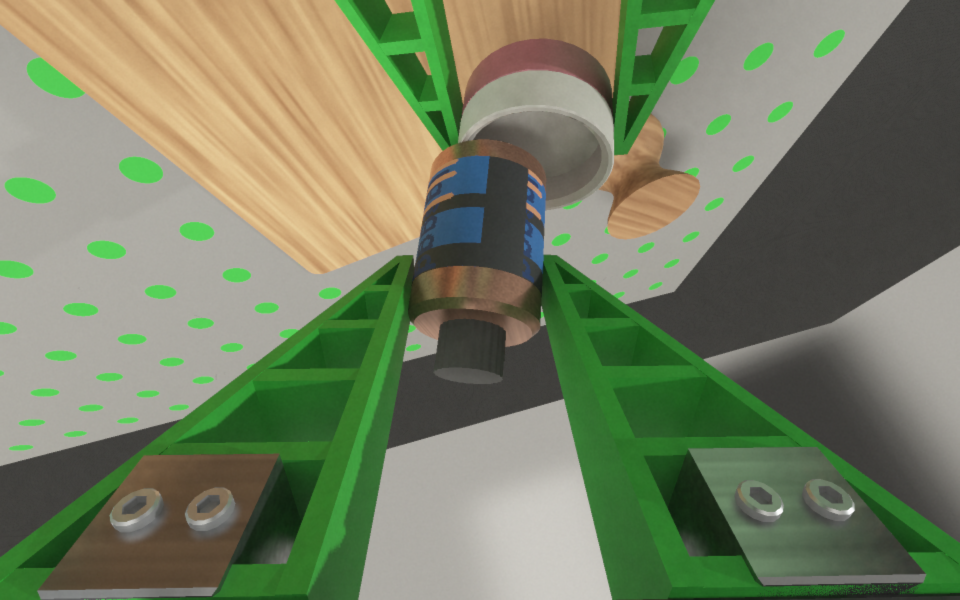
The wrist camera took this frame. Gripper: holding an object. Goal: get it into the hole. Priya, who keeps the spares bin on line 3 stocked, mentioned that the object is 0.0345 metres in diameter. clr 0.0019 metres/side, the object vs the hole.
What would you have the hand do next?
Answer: Move the object 13 mm right and 5 mm towards the camera. Then push it straight in.
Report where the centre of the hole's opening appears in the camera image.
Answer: [533, 167]
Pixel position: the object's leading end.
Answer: [488, 175]
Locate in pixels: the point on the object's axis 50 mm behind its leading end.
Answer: [472, 333]
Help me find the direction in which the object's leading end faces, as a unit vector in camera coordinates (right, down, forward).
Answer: [0.09, -0.92, 0.38]
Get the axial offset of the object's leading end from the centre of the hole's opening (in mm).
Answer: 0 mm
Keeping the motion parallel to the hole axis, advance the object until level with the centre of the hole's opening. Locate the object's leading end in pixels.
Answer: [488, 175]
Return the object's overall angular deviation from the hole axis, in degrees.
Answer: 0 deg
